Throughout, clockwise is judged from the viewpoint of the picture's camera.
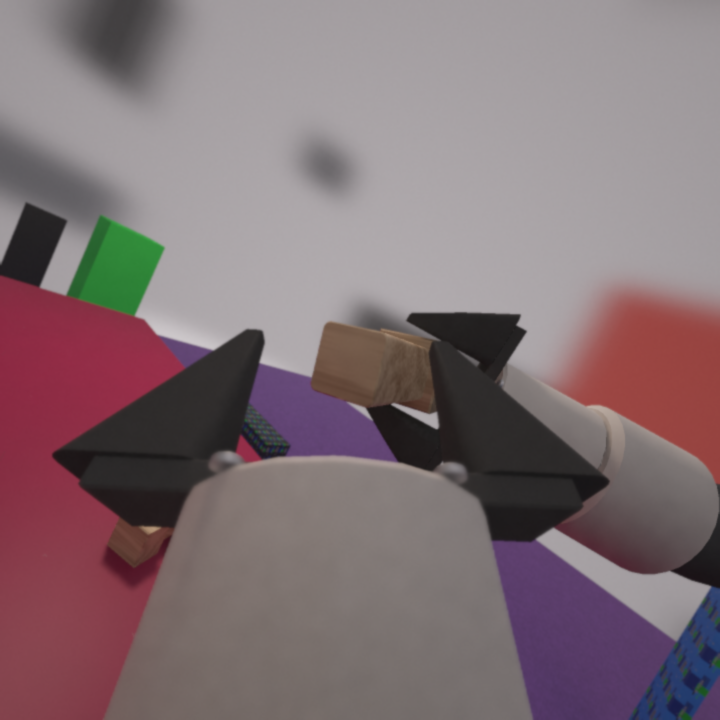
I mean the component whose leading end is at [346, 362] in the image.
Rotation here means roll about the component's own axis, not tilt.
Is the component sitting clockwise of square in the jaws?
no

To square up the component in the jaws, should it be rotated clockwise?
yes
